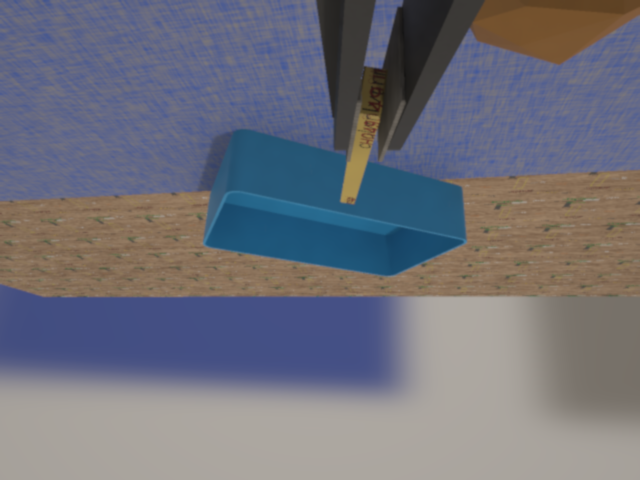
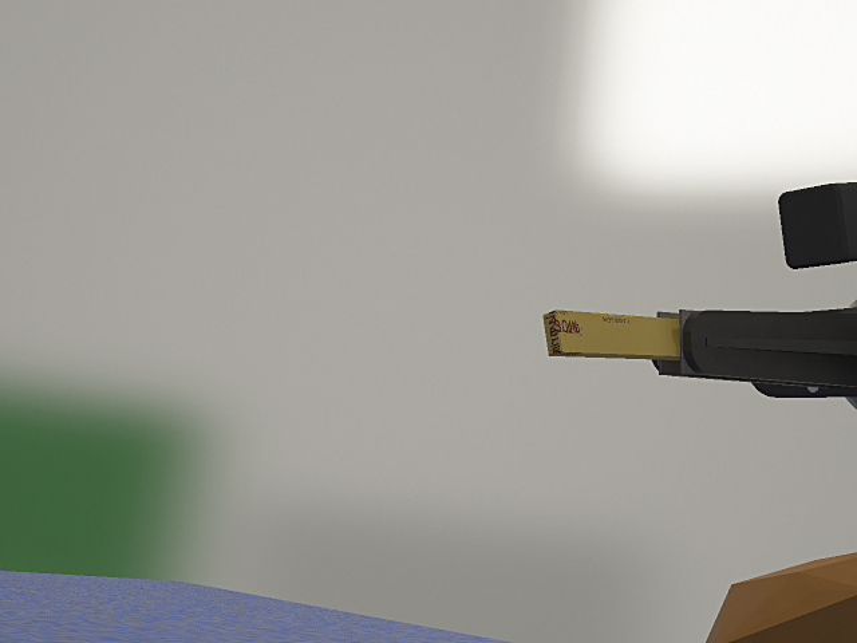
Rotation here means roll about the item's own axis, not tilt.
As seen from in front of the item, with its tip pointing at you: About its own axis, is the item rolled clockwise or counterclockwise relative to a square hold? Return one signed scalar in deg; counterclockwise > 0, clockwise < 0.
10

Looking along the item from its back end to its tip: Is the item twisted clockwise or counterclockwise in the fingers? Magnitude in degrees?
clockwise, 10 degrees

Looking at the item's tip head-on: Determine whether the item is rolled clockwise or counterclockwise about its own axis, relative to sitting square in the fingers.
counterclockwise

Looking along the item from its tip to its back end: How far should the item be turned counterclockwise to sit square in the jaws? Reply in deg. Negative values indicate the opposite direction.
-10
